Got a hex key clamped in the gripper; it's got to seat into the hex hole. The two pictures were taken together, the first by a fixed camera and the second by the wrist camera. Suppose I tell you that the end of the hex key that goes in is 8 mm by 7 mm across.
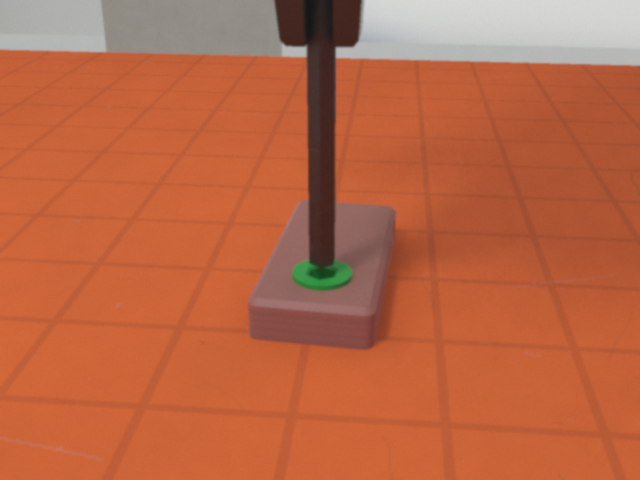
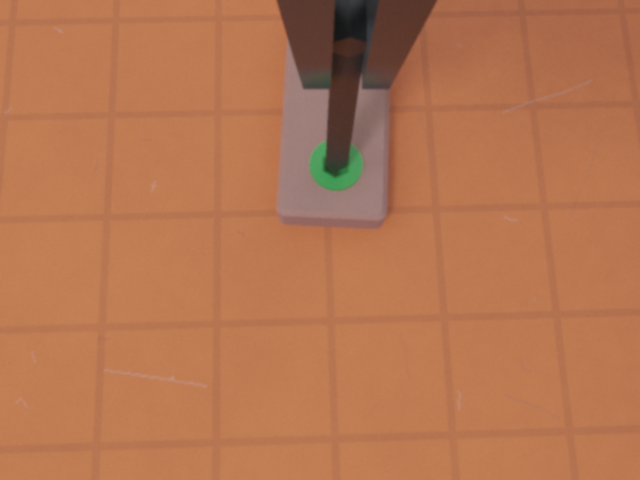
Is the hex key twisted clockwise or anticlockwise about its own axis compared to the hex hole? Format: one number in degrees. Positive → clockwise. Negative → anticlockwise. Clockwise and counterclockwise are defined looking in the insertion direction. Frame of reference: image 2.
-3
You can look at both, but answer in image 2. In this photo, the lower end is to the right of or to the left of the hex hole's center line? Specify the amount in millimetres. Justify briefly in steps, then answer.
Lower end at (336, 160), hex hole at (336, 163)
Gap along the axis ≈ 3.1 mm
Pushed straight in, it lands at (336, 164)
Its miss has a component of 0.0 px to the right
Scale that way ≈ 3.13 px/mm
Offset = 0.0 / 3.13 = 0.0 mm
Answer: 0.0 mm
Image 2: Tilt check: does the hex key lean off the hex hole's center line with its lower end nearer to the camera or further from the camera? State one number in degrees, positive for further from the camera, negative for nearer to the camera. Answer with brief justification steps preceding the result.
If it were straight, the hex key would be seen about 21° from end-on
It's seen about 20° from end-on
Its top leans 21 - 20 = 1° nearer to the camera, so its lower end points further from the camera
Answer: +1
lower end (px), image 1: (322, 262)
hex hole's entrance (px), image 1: (322, 271)
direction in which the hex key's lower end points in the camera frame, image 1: [0.00, 0.90, 0.44]
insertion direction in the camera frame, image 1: [0.00, 0.90, 0.43]
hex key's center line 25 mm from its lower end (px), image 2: (339, 130)
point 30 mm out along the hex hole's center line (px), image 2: (340, 126)
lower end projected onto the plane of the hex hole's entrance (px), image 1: (322, 271)
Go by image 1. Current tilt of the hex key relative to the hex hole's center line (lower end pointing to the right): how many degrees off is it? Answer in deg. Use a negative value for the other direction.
0
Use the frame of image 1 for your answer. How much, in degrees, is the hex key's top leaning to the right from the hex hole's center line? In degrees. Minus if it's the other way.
0
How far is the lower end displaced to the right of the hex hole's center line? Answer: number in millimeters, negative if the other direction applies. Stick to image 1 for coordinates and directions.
0.0
